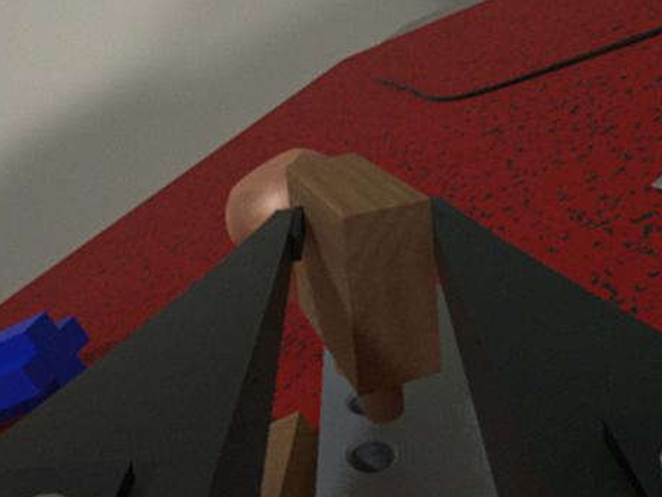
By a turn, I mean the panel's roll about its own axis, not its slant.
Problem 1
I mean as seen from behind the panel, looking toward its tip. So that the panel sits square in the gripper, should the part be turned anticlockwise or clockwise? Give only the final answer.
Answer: Clockwise
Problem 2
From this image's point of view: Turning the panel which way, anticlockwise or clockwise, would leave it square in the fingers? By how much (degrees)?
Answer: 20° clockwise
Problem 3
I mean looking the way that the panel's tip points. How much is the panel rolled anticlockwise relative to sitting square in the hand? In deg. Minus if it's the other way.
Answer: 20
